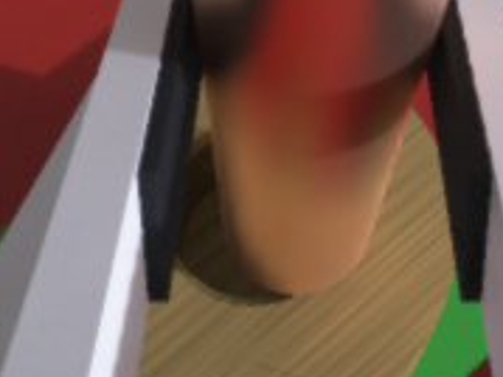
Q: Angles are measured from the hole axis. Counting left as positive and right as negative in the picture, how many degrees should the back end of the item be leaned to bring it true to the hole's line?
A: 1.9°

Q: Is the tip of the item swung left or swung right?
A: It's swung left.

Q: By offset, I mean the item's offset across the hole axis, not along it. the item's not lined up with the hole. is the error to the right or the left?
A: to the right

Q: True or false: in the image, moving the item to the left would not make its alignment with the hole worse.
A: True

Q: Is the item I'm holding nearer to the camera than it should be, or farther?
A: It's nearer than it should be.
